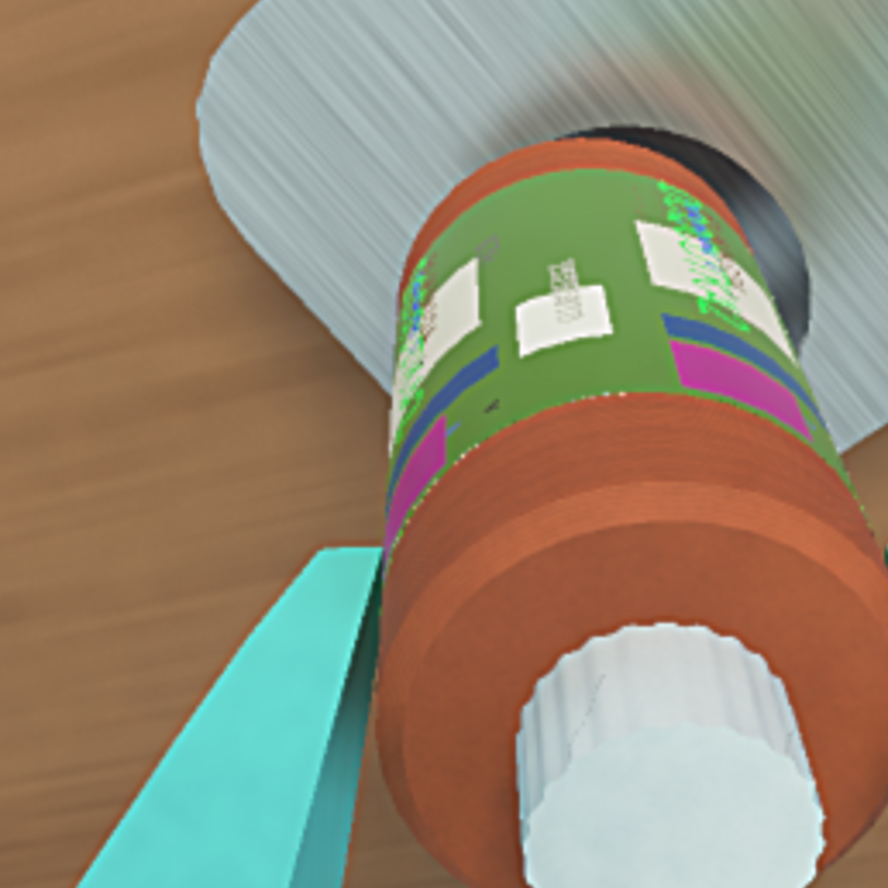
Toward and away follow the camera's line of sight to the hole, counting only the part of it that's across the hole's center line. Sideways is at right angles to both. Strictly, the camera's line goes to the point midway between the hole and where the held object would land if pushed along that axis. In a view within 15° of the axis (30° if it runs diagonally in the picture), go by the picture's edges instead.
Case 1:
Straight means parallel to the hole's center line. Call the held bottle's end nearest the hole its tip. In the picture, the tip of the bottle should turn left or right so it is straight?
right

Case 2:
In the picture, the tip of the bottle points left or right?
left

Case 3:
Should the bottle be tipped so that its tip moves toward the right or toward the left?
Its tip should move toward the right.

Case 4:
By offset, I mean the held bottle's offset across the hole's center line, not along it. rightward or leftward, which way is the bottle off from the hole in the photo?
leftward

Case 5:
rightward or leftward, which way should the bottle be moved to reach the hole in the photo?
rightward

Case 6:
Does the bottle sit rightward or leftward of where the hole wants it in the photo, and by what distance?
Leftward, 5.3 mm

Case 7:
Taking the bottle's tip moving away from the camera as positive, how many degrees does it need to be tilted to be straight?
-6°

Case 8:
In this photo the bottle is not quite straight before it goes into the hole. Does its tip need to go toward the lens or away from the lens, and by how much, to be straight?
Toward the lens, 6°
